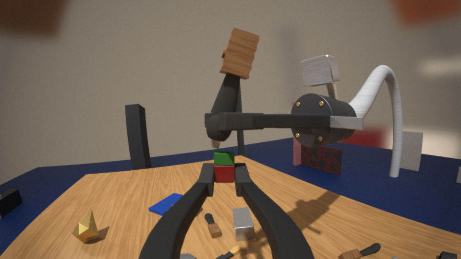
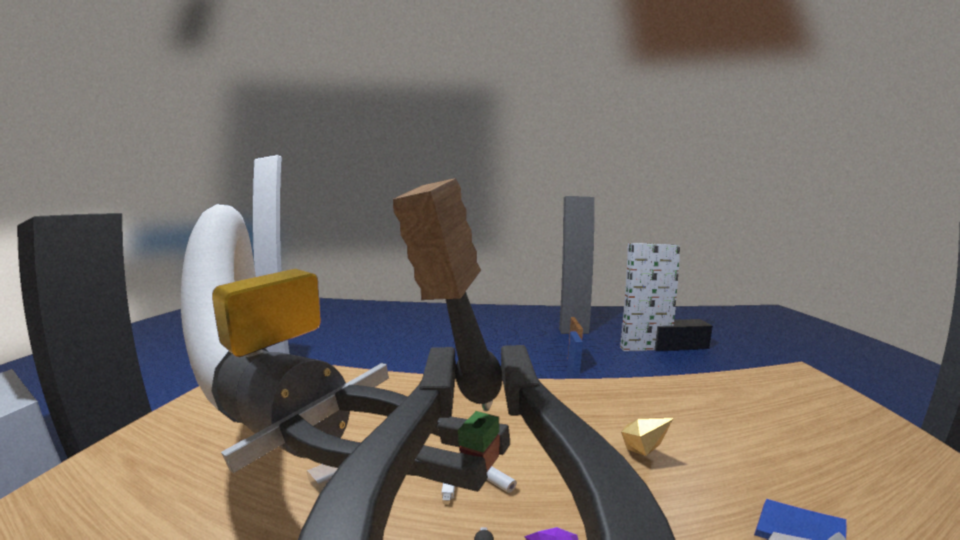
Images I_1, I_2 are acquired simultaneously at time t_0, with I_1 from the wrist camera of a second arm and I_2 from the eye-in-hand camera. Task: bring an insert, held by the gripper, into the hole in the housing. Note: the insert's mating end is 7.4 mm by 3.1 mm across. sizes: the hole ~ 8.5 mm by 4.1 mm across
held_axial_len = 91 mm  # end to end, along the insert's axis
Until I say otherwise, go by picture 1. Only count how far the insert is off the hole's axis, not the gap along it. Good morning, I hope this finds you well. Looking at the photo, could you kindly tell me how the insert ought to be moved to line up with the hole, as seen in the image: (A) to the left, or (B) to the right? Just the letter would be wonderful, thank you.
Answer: B

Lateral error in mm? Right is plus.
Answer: -8 mm

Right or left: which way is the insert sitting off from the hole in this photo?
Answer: left

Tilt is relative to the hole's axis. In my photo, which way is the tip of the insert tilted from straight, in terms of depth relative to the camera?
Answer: Away from the camera

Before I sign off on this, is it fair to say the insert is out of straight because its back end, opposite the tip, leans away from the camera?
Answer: No

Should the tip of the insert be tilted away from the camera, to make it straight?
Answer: No

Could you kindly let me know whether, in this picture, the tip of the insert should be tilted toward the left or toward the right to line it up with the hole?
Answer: The tip should be tilted toward the right.

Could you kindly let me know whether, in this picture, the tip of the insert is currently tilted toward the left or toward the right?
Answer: The tip is tilted toward the left.
